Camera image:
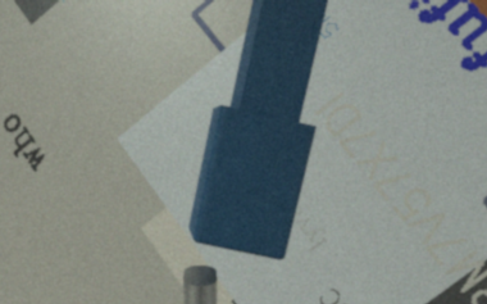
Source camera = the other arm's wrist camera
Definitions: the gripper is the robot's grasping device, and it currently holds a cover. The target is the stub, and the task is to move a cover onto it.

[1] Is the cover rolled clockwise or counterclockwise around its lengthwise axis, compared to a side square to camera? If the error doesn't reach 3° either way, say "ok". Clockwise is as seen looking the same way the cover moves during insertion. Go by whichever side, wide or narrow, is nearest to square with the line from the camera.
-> counterclockwise

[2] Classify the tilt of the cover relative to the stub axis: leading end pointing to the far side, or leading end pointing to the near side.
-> near side

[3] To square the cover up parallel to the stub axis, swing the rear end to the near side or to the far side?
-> near side

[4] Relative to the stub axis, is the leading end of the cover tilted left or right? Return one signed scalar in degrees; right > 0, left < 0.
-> -12

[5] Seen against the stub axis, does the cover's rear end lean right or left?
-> right

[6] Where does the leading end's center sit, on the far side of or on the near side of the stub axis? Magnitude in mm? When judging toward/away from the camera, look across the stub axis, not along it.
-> 3 mm to the far side

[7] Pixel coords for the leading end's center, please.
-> (233, 244)

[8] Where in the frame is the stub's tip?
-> (200, 275)

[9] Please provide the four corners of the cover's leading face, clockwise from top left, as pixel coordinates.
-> (187, 229), (269, 246), (285, 261), (192, 242)

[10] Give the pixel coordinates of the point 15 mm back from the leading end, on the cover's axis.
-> (265, 102)

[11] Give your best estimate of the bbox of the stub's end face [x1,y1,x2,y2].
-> [183, 265, 217, 286]

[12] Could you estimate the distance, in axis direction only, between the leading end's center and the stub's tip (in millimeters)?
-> 2

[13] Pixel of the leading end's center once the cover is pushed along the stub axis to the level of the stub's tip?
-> (233, 264)

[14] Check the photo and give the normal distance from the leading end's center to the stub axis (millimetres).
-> 5
